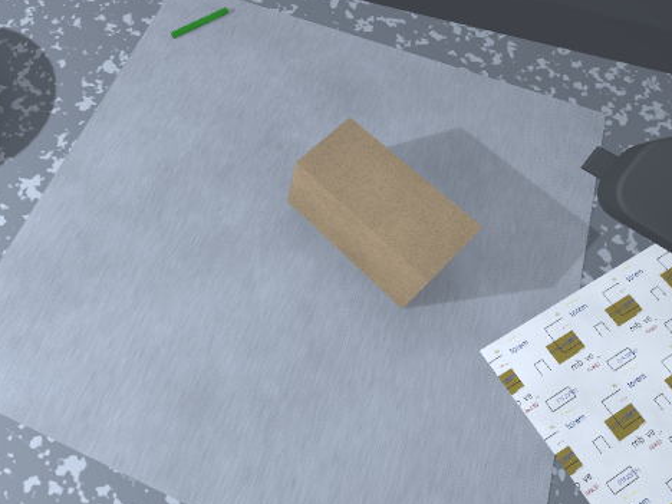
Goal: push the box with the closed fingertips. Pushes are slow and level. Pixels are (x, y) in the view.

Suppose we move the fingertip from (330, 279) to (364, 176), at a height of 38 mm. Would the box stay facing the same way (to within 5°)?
No.
